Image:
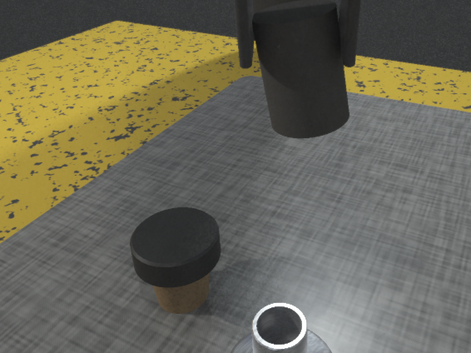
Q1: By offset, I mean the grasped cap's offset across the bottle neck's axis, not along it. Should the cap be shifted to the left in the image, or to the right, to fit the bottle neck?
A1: It should be shifted to the left.
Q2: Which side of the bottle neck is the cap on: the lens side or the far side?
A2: the far side
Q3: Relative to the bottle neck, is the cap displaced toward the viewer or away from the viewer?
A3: Away from the viewer
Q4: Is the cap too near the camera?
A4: No
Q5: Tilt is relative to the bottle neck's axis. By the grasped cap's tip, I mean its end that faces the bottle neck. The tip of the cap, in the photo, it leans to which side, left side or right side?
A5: right
